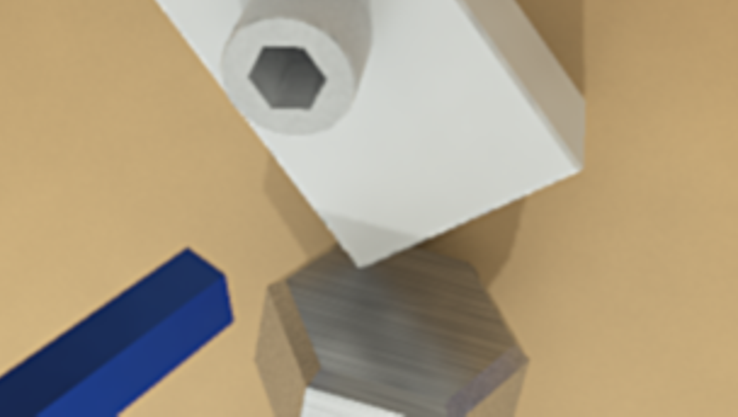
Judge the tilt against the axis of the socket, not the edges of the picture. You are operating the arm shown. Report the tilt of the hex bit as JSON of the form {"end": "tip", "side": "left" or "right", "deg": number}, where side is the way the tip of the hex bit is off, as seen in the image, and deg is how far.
{"end": "tip", "side": "right", "deg": 21.9}
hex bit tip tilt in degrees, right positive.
21.9
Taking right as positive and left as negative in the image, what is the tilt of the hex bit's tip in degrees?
21.9°
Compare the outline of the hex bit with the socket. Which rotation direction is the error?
Clockwise
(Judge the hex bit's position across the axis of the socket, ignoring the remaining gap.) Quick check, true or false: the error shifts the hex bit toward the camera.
True
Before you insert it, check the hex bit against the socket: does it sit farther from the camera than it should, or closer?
Closer
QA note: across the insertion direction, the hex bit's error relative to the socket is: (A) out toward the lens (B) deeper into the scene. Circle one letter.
A
